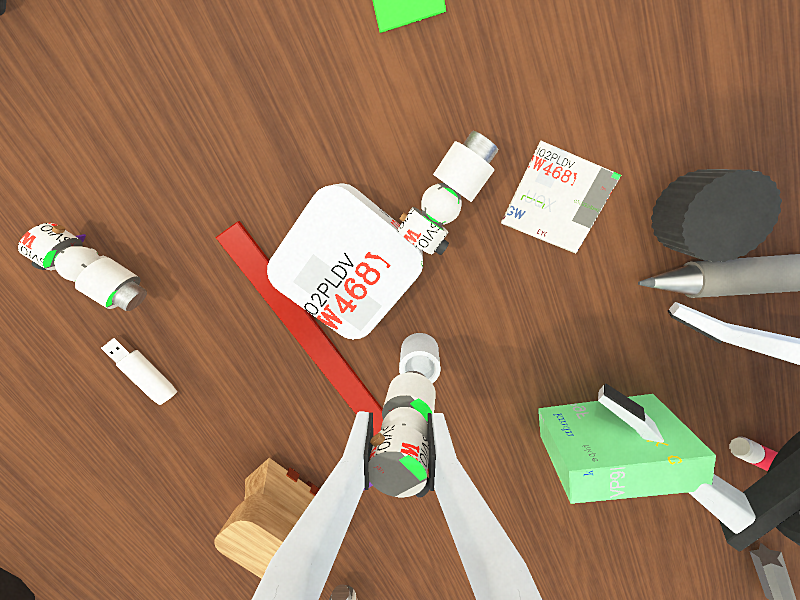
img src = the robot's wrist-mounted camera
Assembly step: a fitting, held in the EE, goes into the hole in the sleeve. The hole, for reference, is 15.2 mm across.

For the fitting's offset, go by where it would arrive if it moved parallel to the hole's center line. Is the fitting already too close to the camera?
Yes

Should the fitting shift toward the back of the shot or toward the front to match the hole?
Toward the back

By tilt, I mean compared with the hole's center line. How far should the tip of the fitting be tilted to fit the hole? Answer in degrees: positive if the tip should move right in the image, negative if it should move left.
-6°

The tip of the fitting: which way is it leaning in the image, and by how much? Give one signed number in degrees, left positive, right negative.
-6°
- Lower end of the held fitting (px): (413, 382)
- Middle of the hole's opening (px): (419, 369)
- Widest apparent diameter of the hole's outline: 30 px
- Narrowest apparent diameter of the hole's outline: 26 px
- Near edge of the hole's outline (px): (419, 356)
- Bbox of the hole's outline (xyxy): [404, 356, 434, 382]
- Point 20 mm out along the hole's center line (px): (419, 392)
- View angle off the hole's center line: 32°
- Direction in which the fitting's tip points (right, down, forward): [0.15, -0.37, 0.92]
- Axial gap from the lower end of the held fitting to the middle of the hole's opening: 22.0 mm
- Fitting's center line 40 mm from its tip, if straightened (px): (412, 449)
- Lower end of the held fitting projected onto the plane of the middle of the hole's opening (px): (414, 358)
